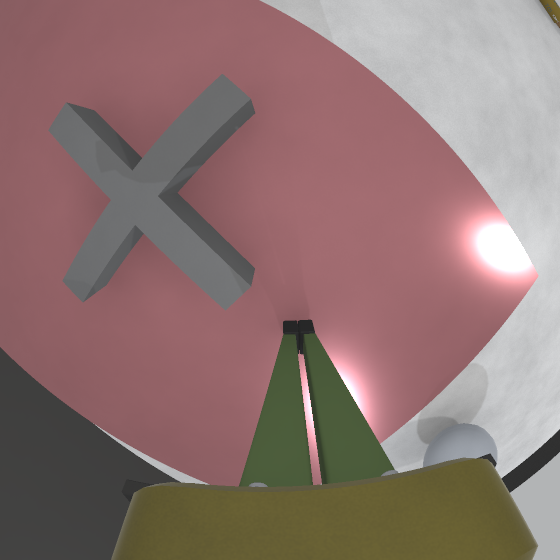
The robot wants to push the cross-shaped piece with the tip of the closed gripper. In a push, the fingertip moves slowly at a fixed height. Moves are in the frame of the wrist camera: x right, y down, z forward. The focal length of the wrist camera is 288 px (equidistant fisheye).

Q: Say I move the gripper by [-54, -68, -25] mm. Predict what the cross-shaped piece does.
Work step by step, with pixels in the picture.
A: The push goes from [297, 330] to [197, 207].
In the picture, it goes mostly up.
The center of mass is at [145, 195]. Projected to the push's height, it's at [153, 194].
The push's line passes right of the center of mass.
Pushing up, right of the center of mass, turns it counterclockwise.
Answer: It slides, and turns counterclockwise by about 10° (seen from above).
